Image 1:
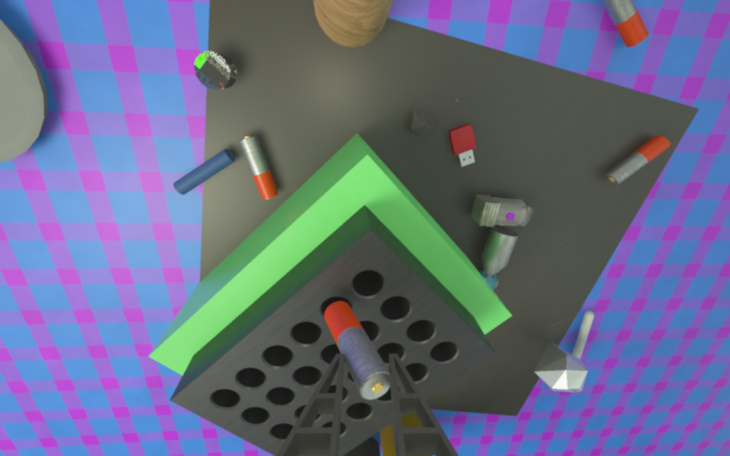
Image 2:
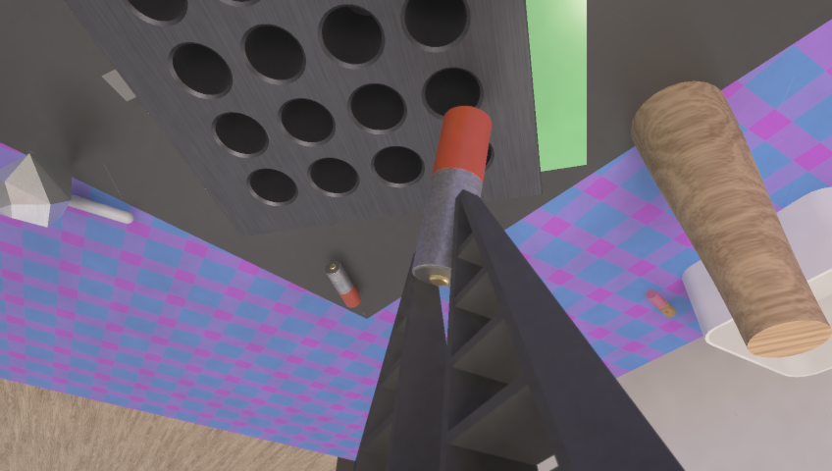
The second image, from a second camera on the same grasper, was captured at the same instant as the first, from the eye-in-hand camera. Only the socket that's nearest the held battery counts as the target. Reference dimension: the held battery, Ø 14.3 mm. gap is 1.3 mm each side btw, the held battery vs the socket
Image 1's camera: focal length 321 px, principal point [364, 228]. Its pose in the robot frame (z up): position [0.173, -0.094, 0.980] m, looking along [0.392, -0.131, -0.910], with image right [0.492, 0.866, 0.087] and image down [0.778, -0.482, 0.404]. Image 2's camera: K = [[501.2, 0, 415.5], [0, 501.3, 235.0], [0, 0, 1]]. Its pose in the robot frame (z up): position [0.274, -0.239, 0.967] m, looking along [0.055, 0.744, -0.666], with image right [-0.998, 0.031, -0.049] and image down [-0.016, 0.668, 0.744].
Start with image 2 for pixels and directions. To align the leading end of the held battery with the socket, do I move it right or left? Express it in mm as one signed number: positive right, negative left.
-4
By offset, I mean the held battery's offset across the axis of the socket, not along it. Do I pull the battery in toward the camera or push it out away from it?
Pull it in toward the camera, 3 mm.
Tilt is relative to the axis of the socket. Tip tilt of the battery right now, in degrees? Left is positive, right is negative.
-9°
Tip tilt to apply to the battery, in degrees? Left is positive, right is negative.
+9°
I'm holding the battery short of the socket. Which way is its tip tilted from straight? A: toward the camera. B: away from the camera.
A
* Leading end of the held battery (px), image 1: [337, 312]
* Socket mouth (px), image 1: [336, 310]
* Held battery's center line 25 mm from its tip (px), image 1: [354, 344]
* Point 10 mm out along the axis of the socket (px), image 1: [336, 322]
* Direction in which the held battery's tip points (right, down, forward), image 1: [-0.39, -0.37, 0.84]
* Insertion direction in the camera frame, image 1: [-0.09, -0.40, 0.91]
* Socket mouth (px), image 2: [452, 95]
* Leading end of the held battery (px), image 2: [467, 121]
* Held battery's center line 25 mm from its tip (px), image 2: [454, 193]
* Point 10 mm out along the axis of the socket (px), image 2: [452, 115]
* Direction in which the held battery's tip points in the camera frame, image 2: [0.19, -0.89, 0.42]
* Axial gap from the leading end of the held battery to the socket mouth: 9 mm
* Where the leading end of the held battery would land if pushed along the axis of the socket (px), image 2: [467, 104]
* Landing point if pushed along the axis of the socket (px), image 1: [336, 302]
